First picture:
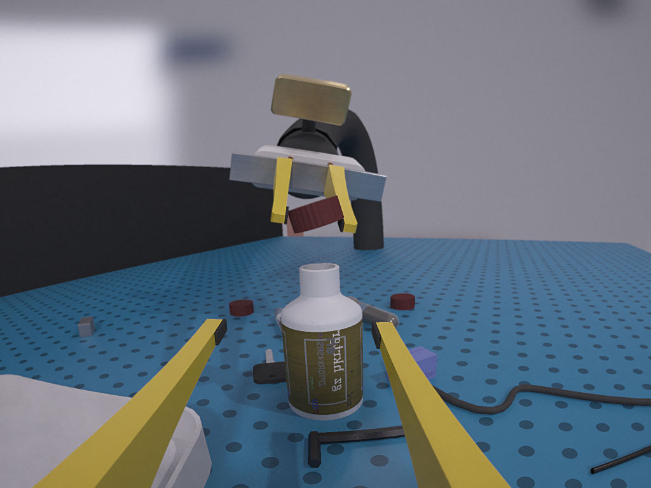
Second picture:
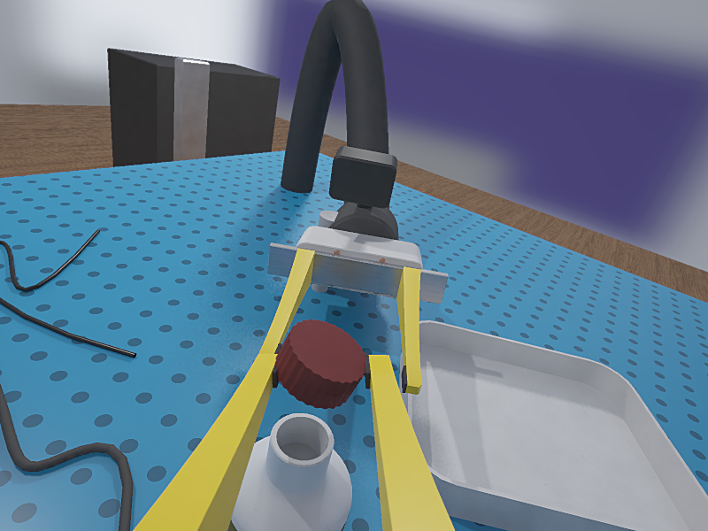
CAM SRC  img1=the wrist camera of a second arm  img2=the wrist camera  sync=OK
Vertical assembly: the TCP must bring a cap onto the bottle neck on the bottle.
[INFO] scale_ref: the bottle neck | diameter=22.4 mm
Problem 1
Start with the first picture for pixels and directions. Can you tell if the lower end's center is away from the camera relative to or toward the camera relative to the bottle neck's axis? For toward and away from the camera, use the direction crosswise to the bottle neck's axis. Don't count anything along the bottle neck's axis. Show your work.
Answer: The first picture: lower end at (319, 225), bottle neck at (319, 266)
The second picture: lower end at (313, 374), bottle neck at (302, 437)
Let g be the gap along the axis, d the offset away from the first picture's camera, and s the offset to the right in the first picture
s ≈ 1.1 mm
In the first picture it looks 22.1 mm out along the axis: 0.98 g + 0.19 d = 22.1
In the second picture it looks 19.7 mm out along the axis: 0.64 g - 0.76 d + 0.01 s = 19.7
Solving: g = 23.7 mm, d = -5.9 mm
=> toward
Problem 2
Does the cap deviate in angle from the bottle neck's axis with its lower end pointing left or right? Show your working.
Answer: Lower end at (319, 225)
10 mm back along its center line: (313, 207)
If it were straight, that would be at (318, 206)
The difference has a component of 4.9 px left
At about 1.89 px/mm, that's 4.9 / 1.89 = 2.6 mm
Its upper end leans asin(2.6 / 10) = 15° that way, so its lower end points right
=> right
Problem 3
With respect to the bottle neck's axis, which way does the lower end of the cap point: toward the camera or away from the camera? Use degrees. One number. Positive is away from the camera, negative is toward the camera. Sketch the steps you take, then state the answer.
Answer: If it were straight, the cap would be seen about 86° from end-on
It's seen about 85° from end-on
Its upper end leans 86 - 85 = 1° toward the camera, so its lower end points away from the camera
=> 1
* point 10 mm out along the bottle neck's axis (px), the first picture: (318, 248)
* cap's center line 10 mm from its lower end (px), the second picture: (326, 353)
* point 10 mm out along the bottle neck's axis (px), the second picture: (307, 417)
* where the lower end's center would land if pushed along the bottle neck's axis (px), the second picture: (302, 423)
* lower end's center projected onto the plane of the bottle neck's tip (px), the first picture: (321, 268)
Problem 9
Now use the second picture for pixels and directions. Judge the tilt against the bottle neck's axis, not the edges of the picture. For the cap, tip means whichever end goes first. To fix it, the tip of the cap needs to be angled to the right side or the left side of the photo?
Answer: It needs to be angled to the right side.
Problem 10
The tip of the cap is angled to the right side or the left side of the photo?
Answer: It is angled to the left side.
